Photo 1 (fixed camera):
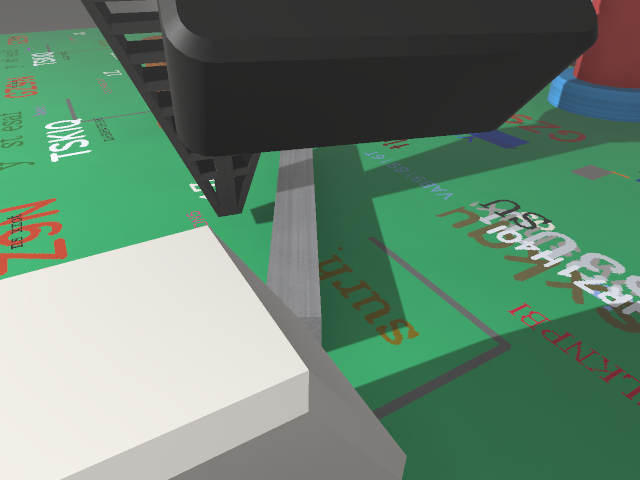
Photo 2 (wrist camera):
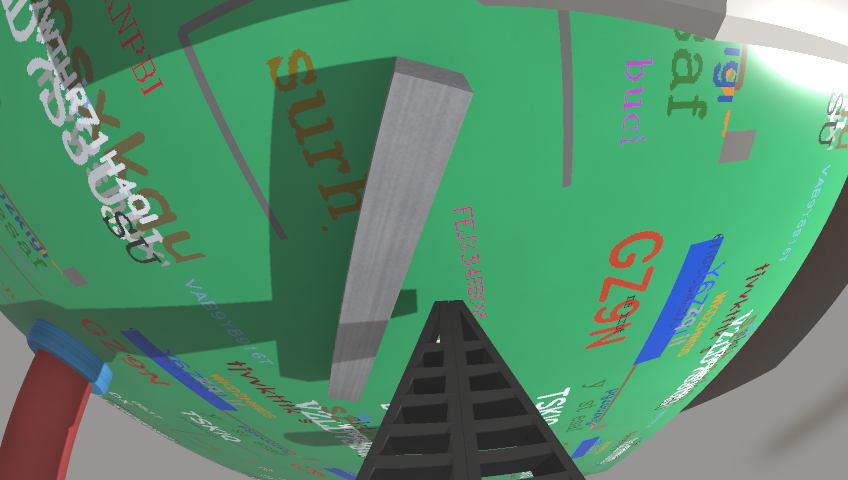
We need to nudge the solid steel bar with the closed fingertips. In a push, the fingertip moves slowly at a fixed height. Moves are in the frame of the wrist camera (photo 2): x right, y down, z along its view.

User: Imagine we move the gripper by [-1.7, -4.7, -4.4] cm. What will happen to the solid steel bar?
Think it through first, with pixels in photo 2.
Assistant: The push goes from [448, 312] to [391, 158].
In photo 2, it goes mostly up.
The center of mass is at [367, 297].
The push's line passes right of the center of mass.
Pushing up, right of the center of mass, turns it counterclockwise.
Answer: It slides, and turns counterclockwise by about 10° (seen from above).

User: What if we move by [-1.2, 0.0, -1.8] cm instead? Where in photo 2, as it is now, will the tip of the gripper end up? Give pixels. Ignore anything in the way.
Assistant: [415, 323]

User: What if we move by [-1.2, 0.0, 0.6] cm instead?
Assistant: [415, 309]
